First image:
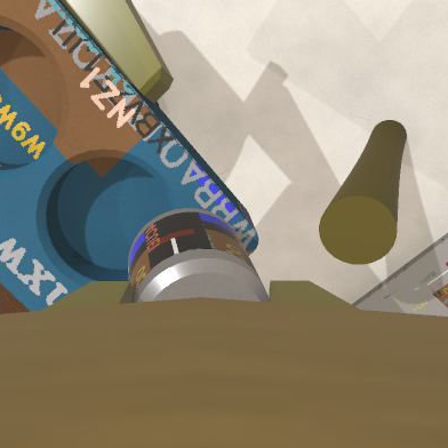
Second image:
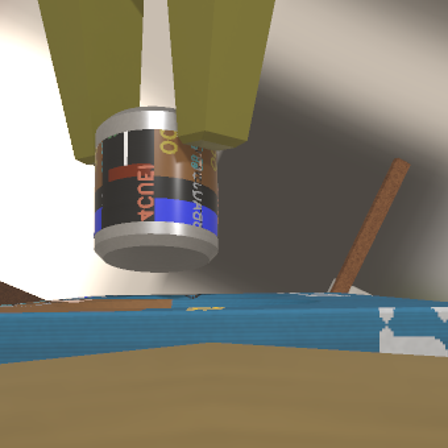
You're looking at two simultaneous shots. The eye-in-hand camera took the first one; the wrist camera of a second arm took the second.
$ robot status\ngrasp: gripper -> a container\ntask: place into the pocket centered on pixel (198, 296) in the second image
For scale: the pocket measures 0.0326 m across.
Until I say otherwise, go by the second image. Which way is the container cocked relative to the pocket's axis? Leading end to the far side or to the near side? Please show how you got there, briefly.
If it were straight, the container would be seen about 92° from end-on
It's seen about 105° from end-on
Its back end leans 105 - 92 = 13° to the far side, so its leading end points to the near side
Answer: Near side
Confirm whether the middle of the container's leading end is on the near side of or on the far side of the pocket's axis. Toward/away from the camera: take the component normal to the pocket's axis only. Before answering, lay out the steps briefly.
The second image: leading end at (156, 260), pocket at (198, 296)
The first image: leading end at (185, 259), pocket at (108, 224)
Let g be the gap along the axis, d the offset away from the second image's camera, and s the offset to the right in the second image
s ≈ -8.7 mm
In the second image it looks 8.4 mm out along the axis: 1.0 g + 0.02 d = 8.4
In the first image it looks 19.8 mm across the axis (right is positive): 0.99 d - 0.13 s = 19.8
Solving: g = 8.0 mm, d = 18.9 mm
Answer: Far side
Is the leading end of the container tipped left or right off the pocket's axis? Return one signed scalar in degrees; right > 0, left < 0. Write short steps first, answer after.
Leading end at (156, 260)
30 mm back along its center line: (156, 134)
If it were straight, that would be at (153, 124)
The difference has a component of 2.4 px right
At about 4.42 px/mm, that's 2.4 / 4.42 = 0.5 mm
Its back end leans asin(0.5 / 30) = 1° that way, so its leading end points left
Answer: -1
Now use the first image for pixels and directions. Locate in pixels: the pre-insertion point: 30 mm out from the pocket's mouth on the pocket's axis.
(86, 256)
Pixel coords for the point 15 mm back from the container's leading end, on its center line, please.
(193, 289)
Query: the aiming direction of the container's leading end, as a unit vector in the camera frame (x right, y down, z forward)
[-0.14, -0.50, 0.85]
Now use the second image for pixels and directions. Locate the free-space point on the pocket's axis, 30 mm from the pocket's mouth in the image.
(195, 142)
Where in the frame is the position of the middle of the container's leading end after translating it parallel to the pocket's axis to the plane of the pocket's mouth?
(157, 295)
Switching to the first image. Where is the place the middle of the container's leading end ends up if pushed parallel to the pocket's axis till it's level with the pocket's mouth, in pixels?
(186, 251)
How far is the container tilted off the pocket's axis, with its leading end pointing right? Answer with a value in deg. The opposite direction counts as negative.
-8
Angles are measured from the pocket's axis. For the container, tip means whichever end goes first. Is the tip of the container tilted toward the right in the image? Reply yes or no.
no
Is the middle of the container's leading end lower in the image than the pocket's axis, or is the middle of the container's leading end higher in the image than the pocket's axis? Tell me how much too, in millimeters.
Lower, 7.0 mm
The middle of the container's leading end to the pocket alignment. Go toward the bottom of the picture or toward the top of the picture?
Up
